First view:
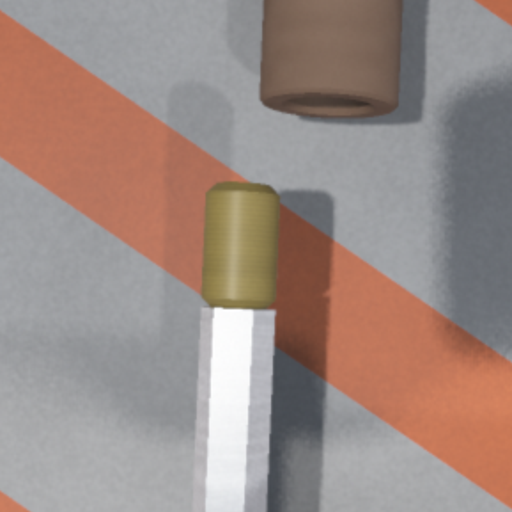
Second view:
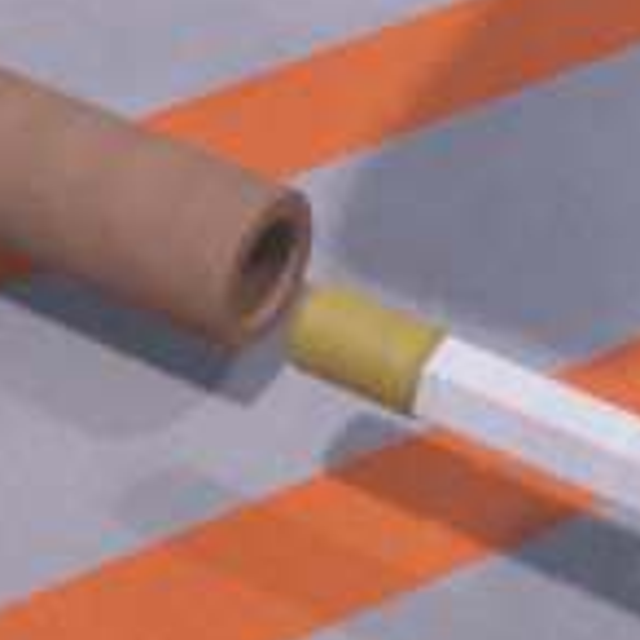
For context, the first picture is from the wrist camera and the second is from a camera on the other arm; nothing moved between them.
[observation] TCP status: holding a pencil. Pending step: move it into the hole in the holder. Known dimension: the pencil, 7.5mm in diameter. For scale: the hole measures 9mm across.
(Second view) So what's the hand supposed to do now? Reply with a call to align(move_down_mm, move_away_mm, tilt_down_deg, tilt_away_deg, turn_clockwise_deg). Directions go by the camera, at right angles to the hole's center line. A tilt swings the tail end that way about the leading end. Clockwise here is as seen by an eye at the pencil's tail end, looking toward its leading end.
align(-2.5, 10.2, 0, 0, 0)
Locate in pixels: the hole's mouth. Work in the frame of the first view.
(328, 106)
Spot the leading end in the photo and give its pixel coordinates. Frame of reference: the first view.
(243, 184)
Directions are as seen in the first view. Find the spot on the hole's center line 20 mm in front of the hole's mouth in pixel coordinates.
(320, 292)
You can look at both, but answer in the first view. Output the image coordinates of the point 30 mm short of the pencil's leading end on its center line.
(230, 483)
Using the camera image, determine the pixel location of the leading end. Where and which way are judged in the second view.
(305, 321)
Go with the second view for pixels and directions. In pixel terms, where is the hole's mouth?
(268, 272)
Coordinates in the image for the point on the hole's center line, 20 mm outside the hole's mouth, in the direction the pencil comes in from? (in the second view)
(470, 358)
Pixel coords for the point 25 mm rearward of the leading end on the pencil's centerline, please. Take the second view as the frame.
(578, 439)
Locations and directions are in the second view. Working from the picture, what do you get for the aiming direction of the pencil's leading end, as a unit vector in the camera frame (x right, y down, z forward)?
[-0.85, -0.34, 0.40]
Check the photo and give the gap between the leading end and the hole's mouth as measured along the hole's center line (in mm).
9.5 mm
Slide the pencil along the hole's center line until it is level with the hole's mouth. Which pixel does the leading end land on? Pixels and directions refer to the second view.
(208, 279)
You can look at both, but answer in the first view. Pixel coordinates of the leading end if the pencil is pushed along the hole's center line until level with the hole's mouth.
(247, 90)
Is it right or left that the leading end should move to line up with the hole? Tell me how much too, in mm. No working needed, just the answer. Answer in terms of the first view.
Right, 8.5 mm
